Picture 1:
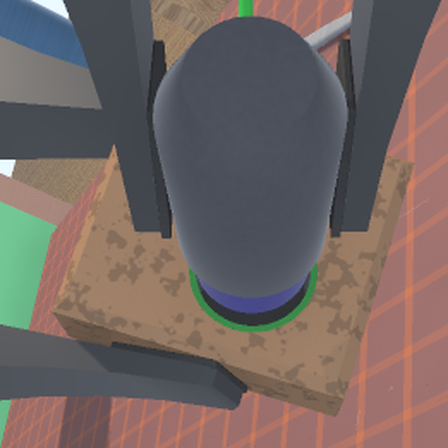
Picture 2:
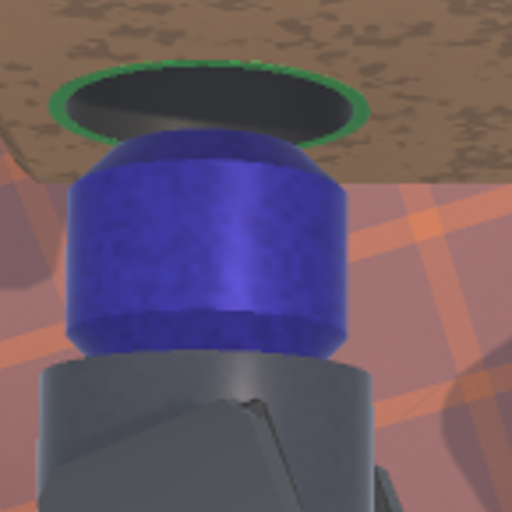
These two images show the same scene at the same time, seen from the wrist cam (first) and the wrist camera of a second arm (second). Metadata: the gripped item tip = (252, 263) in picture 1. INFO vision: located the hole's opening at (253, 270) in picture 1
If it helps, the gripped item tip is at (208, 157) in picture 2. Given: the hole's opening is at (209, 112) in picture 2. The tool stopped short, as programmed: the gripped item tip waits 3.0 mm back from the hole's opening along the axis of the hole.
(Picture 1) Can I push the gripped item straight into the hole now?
Yes. It's lined up and straight, so slide it straight in.
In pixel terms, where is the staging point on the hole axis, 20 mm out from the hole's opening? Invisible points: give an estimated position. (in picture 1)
(253, 217)
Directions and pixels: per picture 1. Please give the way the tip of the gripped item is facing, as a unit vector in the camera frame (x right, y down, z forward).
[0.04, 0.21, 0.98]
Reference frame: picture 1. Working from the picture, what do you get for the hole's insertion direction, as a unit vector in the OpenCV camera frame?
[0.03, 0.21, 0.98]
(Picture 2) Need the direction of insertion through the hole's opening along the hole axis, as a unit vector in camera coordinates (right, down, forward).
[0.00, -1.00, 0.09]
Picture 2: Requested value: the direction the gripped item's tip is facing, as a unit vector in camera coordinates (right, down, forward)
[0.00, -1.00, 0.10]
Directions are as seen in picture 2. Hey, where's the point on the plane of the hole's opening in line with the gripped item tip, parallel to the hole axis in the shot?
(208, 111)
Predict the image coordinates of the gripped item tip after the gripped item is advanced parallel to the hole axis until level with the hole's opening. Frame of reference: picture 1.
(252, 270)
